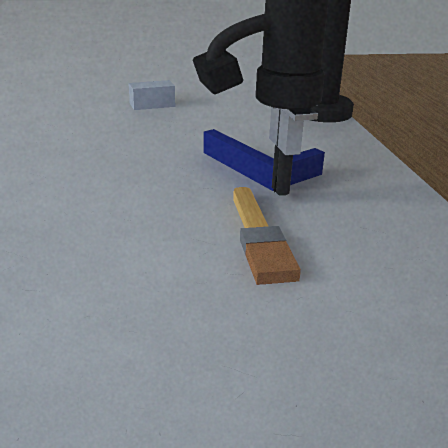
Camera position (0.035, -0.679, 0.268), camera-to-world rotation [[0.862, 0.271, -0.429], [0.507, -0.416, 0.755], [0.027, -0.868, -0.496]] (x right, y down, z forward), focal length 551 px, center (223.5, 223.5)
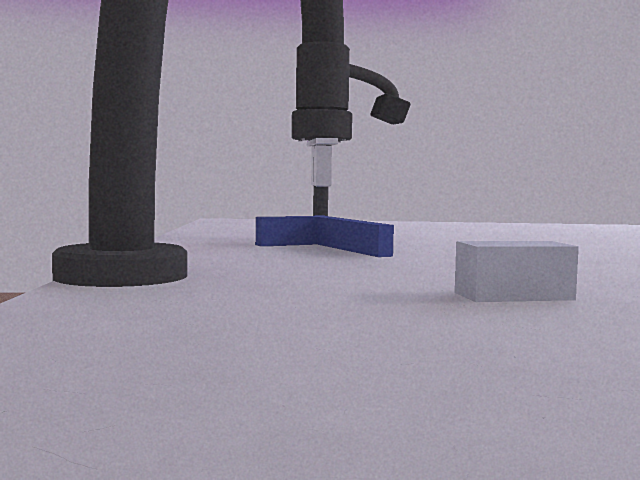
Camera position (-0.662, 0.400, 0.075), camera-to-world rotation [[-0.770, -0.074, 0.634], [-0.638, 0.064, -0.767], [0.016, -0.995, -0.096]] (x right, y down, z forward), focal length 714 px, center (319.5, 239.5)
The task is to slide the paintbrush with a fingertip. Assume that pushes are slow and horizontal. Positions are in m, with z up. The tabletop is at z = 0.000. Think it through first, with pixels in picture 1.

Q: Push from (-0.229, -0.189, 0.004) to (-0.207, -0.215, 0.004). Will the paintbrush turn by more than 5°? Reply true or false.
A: Center of mass: (259, 234)
Path: (236, 182) to (242, 195)
Looking along the push, its line passes 0.001 m left of the center of mass.
That leaves almost no lever to turn it.
Answer: false
